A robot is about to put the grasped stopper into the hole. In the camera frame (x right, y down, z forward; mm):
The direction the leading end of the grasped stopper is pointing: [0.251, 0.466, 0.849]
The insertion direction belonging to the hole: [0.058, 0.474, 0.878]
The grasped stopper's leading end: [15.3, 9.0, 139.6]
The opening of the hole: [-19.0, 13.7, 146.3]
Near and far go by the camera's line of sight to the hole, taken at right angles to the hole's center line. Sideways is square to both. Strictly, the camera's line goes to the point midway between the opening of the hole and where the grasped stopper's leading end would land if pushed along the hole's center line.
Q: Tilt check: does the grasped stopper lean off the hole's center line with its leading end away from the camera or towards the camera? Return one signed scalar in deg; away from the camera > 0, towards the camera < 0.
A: -2.2
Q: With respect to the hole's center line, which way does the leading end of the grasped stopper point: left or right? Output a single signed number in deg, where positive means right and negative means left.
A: 11.0
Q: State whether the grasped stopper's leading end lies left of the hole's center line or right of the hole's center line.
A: Right
